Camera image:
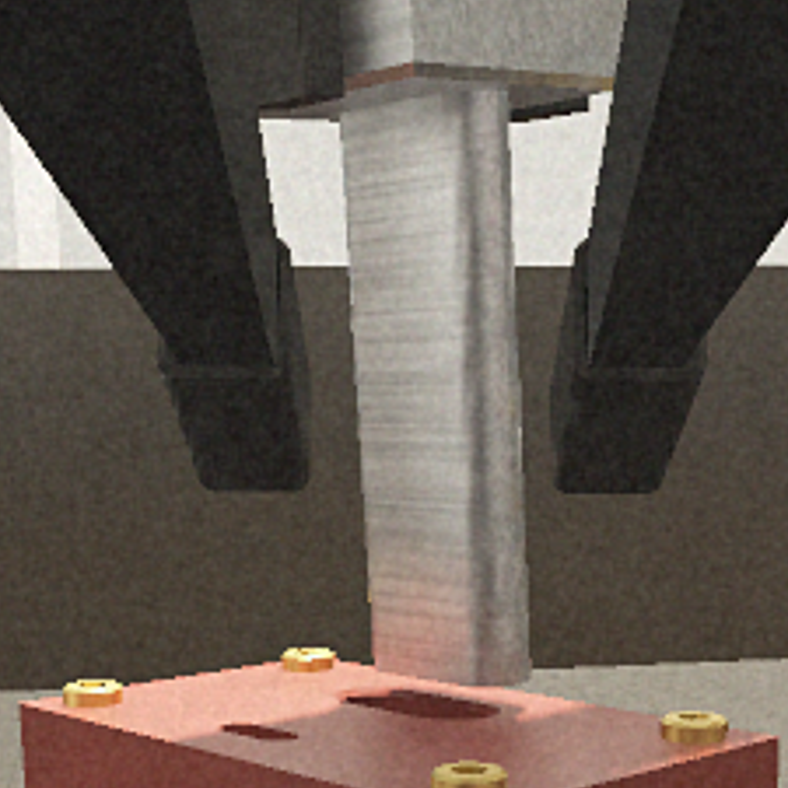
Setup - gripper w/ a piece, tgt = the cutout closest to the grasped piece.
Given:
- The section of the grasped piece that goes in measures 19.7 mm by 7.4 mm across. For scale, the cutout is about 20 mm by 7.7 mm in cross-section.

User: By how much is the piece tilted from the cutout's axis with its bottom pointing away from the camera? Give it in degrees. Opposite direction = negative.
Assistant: 2
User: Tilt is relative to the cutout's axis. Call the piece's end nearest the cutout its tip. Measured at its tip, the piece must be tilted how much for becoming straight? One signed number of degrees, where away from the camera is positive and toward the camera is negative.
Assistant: -2°
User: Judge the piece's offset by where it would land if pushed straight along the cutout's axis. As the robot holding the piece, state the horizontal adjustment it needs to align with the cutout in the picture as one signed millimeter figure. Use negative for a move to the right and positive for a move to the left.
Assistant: +4 mm
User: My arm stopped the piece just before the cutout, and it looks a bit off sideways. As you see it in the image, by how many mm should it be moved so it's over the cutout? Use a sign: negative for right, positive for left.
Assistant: +4 mm
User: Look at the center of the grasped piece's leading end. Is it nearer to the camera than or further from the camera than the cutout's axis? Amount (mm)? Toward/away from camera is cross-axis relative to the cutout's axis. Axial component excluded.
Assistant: further, 2 mm
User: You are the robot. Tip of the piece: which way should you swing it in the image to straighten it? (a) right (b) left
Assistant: b
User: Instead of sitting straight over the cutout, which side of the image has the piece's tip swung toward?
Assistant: Right
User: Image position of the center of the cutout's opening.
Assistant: [413, 702]
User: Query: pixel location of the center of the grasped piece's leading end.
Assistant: [450, 673]
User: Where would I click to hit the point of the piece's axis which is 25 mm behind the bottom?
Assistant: [437, 424]
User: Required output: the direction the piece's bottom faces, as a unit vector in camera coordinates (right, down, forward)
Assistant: [0.06, 0.96, 0.27]
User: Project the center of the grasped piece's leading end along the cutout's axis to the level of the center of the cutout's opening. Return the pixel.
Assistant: [450, 699]
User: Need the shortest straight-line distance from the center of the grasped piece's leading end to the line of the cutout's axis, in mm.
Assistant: 4 mm
